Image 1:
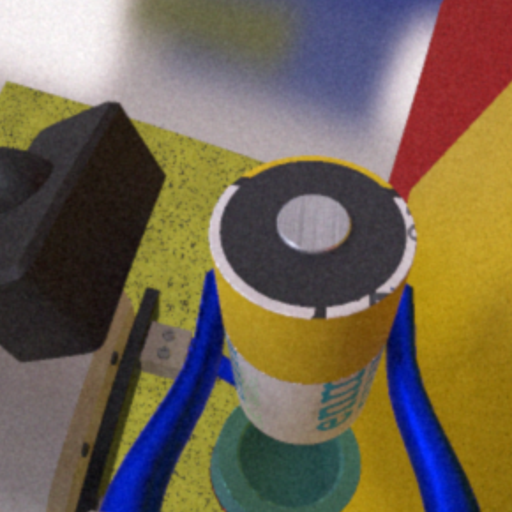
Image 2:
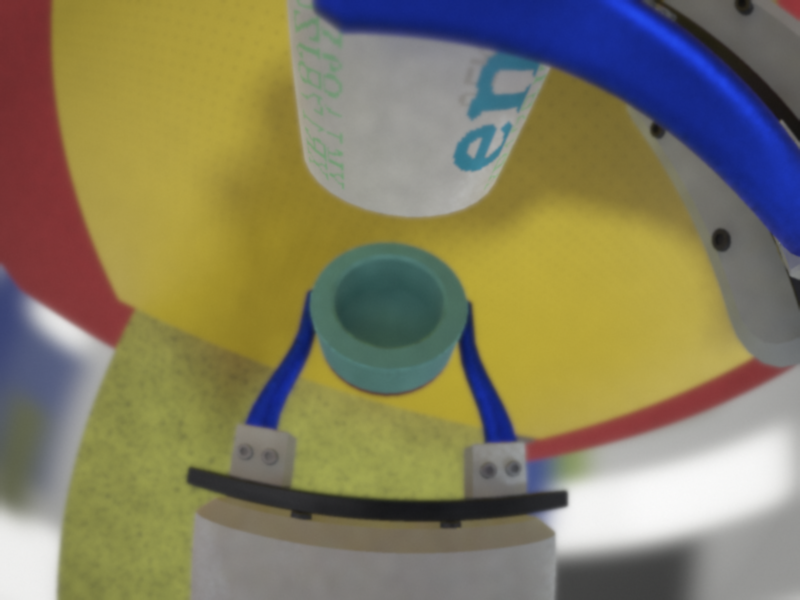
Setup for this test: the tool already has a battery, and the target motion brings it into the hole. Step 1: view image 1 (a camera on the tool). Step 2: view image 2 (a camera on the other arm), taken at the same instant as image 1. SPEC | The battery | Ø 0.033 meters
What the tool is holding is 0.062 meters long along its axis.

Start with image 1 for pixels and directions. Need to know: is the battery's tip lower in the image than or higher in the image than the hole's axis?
Higher
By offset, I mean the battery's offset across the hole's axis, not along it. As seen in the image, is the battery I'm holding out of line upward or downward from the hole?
upward
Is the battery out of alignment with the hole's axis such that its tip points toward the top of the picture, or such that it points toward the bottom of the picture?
Up
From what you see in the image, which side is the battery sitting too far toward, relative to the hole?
The left
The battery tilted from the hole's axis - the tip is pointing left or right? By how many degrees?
Right, 13.6°
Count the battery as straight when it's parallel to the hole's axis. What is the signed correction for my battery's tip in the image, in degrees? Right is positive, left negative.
-13.6°
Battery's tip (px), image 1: (302, 381)
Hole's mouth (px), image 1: (291, 456)
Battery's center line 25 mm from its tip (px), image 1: (305, 334)
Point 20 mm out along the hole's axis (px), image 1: (307, 438)
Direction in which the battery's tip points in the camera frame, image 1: [-0.08, 0.55, 0.83]
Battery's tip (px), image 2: (403, 142)
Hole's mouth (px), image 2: (389, 296)
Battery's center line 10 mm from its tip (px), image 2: (411, 92)
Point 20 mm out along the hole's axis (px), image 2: (392, 252)
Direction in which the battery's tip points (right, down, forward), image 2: [-0.11, 0.39, 0.91]
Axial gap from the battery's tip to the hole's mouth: 58 mm
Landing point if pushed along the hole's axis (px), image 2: (389, 327)
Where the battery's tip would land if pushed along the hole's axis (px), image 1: (257, 450)
